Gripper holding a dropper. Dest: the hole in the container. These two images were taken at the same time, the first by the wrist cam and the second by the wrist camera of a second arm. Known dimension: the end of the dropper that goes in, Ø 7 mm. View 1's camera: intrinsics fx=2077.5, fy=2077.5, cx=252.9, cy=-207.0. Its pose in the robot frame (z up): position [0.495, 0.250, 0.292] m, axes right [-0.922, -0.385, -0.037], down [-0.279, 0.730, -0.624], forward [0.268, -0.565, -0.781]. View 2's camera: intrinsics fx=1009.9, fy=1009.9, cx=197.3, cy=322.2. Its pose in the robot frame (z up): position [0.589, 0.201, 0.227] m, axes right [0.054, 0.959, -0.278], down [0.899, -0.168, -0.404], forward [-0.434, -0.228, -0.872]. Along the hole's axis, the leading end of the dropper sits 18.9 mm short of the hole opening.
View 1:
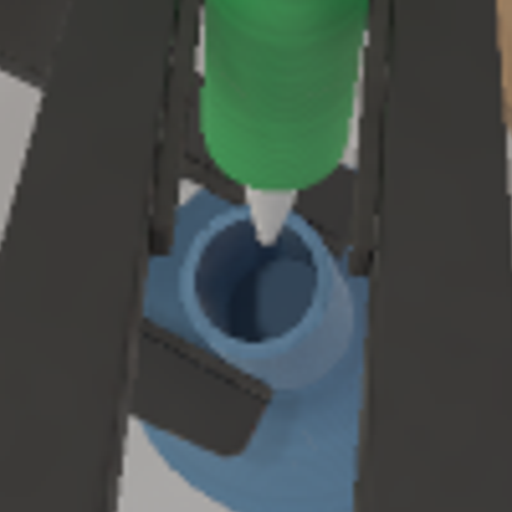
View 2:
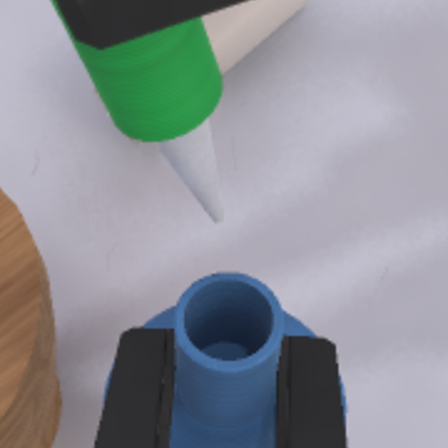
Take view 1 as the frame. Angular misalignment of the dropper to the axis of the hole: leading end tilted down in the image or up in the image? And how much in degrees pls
down, 12°
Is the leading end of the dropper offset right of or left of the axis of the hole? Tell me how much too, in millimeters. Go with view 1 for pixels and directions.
right, 4 mm
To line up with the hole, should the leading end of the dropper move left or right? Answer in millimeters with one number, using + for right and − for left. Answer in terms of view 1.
-4
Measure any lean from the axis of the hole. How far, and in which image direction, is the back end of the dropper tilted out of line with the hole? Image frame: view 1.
10° to the right
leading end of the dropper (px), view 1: (267, 235)
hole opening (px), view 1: (255, 279)
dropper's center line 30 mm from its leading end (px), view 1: (281, 62)
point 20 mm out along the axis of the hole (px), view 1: (221, 233)
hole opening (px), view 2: (228, 319)
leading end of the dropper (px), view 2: (218, 217)
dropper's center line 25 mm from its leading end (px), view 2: (150, 60)
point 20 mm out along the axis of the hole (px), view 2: (232, 238)
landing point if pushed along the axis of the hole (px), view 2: (216, 295)
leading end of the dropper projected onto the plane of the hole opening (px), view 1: (295, 279)
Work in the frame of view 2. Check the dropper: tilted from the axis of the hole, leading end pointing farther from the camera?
no
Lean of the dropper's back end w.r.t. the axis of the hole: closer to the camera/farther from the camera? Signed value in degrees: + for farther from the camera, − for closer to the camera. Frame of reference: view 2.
3
